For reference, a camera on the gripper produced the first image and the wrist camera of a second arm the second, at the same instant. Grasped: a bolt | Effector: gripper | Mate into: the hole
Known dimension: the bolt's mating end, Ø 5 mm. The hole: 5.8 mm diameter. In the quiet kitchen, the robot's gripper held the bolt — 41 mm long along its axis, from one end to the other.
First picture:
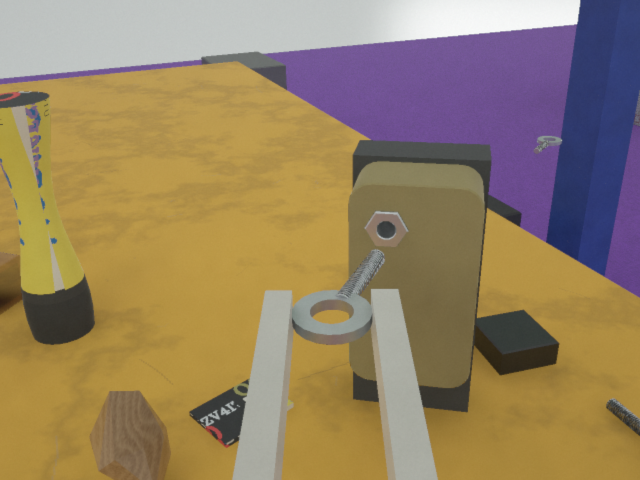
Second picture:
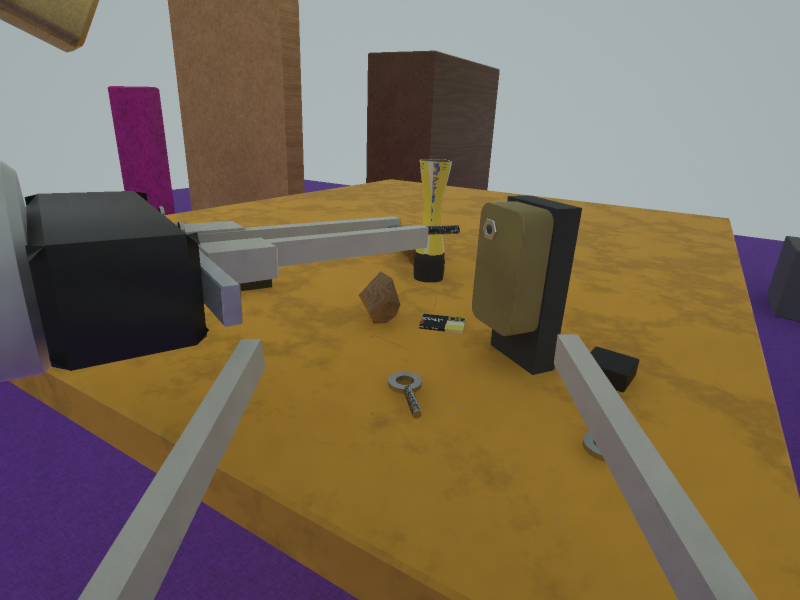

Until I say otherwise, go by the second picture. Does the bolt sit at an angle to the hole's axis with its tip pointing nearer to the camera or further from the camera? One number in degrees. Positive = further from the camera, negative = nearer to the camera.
-13

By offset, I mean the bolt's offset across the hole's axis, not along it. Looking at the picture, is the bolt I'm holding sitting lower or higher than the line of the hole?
higher

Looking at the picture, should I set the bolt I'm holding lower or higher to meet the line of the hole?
lower
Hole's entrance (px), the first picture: (386, 230)
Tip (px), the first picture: (377, 257)
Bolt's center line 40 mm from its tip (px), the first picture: (317, 336)
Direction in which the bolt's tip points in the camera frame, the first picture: [0.41, -0.43, 0.81]
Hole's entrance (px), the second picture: (488, 229)
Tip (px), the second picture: (458, 229)
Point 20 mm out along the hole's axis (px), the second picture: (459, 231)
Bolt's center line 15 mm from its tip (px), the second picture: (433, 230)
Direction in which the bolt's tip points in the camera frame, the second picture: [0.98, -0.06, 0.20]
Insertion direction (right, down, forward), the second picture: [0.91, -0.12, 0.40]
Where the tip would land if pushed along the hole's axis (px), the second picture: (488, 227)
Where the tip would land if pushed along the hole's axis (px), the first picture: (385, 226)
